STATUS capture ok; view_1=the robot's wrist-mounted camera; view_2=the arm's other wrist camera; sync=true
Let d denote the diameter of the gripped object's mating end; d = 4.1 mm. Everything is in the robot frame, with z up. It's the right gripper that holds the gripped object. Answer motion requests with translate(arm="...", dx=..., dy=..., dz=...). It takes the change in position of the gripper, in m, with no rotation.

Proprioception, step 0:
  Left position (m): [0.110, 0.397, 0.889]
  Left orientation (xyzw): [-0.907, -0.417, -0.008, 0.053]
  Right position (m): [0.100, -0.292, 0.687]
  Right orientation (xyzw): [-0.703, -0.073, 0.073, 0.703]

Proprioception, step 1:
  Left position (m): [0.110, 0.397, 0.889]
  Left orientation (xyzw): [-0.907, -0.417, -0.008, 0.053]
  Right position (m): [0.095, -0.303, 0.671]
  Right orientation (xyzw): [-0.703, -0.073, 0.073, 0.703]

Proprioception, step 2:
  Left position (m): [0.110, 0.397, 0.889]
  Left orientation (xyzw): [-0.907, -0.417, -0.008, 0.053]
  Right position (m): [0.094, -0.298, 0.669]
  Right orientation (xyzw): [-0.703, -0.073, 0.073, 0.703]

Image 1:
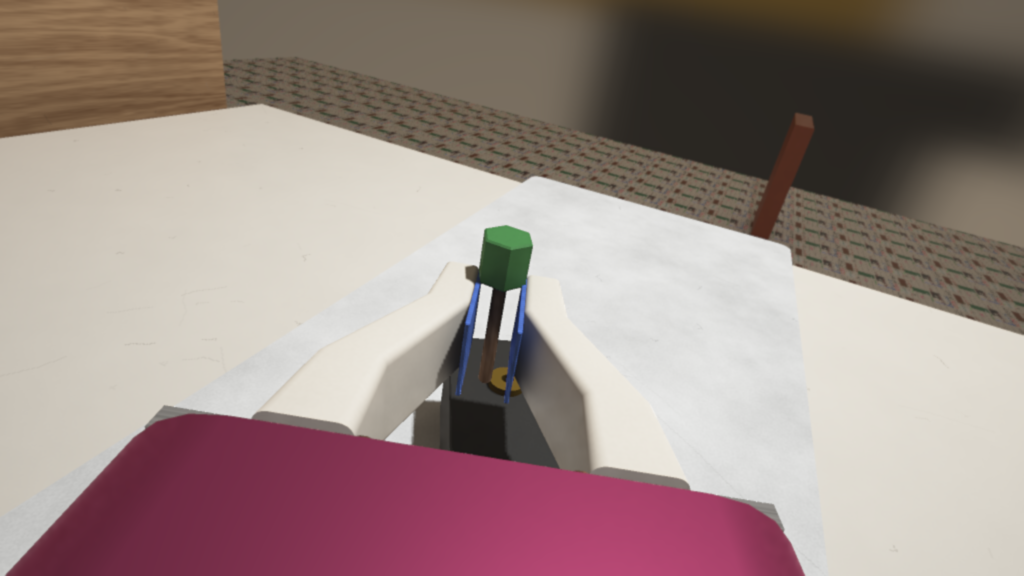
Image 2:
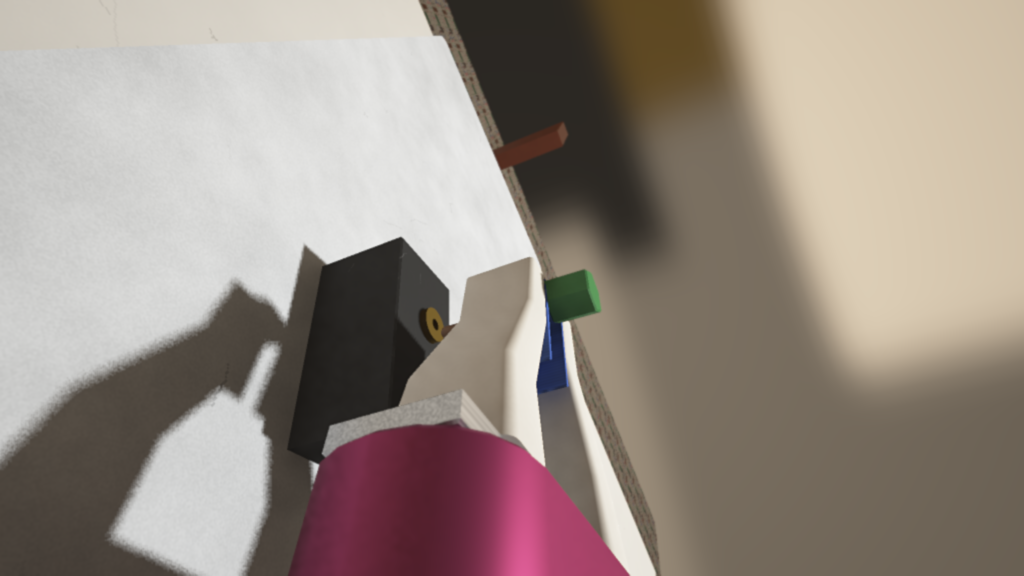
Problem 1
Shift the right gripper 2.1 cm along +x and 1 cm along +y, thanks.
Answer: translate(arm="right", dx=0.021, dy=0.010, dz=0.000)
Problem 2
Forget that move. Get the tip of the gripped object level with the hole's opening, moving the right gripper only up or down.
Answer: translate(arm="right", dx=0.000, dy=0.000, dz=-0.008)
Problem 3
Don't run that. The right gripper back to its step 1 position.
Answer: translate(arm="right", dx=0.001, dy=-0.005, dz=0.002)
